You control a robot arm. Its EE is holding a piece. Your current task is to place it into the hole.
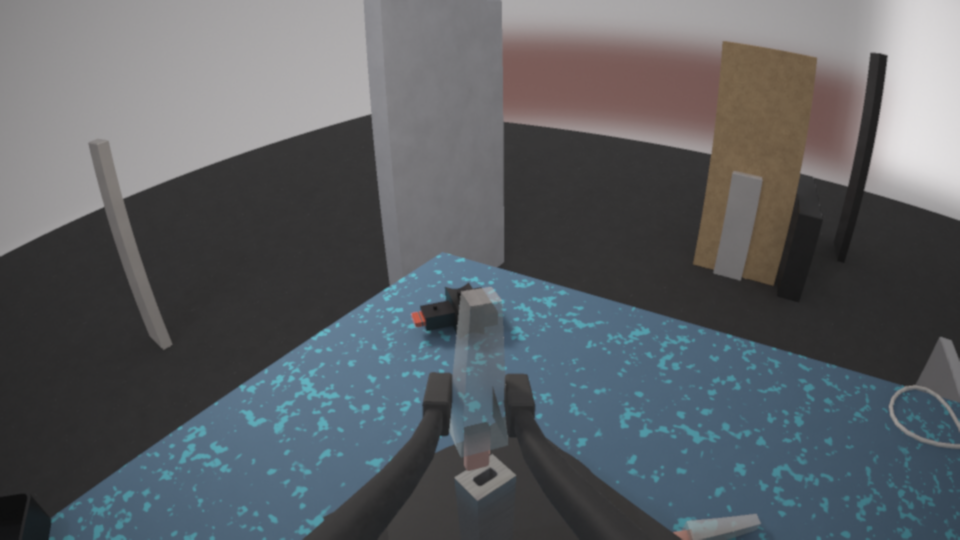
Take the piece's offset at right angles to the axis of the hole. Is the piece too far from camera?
No
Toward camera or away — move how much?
2.9 mm away from the camera.
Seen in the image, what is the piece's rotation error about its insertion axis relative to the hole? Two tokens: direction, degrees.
clockwise 18.4
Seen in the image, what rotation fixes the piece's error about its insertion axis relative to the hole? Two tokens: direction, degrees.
anticlockwise 18.4
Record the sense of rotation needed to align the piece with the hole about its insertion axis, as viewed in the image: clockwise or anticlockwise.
anticlockwise
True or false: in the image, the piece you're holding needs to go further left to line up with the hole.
False
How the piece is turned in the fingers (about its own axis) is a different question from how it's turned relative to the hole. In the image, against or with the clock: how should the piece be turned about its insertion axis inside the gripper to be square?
with the clock
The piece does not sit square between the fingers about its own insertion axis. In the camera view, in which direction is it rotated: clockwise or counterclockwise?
Counterclockwise
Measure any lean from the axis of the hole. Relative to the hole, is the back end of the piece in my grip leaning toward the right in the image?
Yes
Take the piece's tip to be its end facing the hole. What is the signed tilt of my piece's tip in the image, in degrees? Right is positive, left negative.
-2.6°
